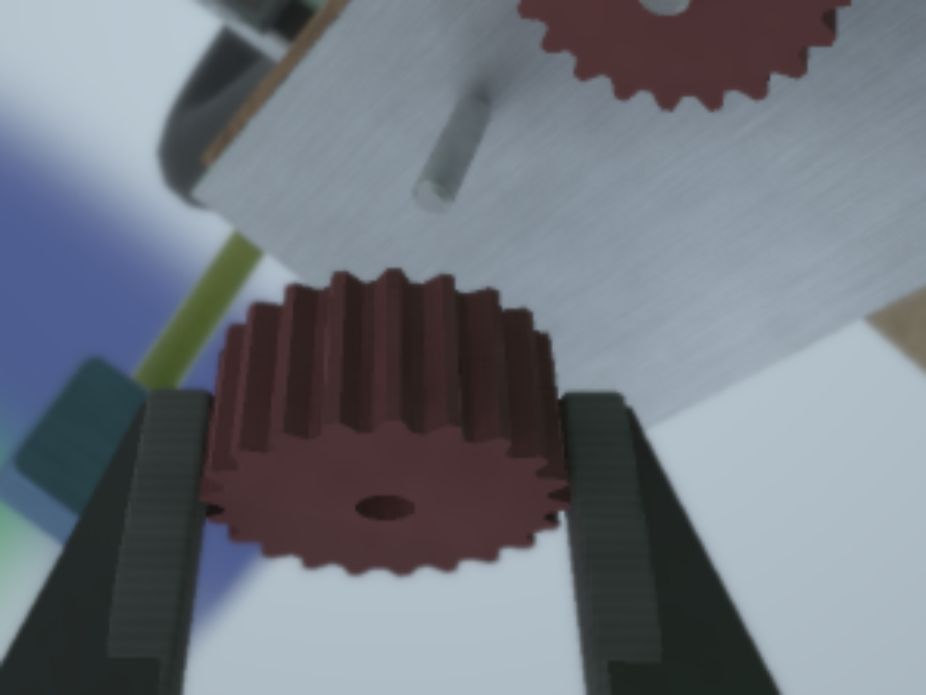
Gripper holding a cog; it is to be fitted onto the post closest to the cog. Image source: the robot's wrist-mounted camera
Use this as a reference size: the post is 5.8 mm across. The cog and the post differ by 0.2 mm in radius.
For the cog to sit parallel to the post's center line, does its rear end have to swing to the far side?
No

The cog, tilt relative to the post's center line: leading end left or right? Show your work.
Leading end at [386, 362]
10 mm back along its center line: [385, 448]
If it were straight, that would be at [354, 435]
The difference has a component of 34.7 px right
At about 9.4 px/mm, that's 34.7 / 9.4 = 3.7 mm
Its rear end leans asin(3.7 / 10) = 22° that way, so its leading end points left
=> Left

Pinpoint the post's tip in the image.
[430, 202]

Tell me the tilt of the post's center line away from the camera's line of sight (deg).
46

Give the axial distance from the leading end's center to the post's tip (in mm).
26.3

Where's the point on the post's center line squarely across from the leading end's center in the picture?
[358, 352]

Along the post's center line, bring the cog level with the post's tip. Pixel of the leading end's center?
[454, 210]
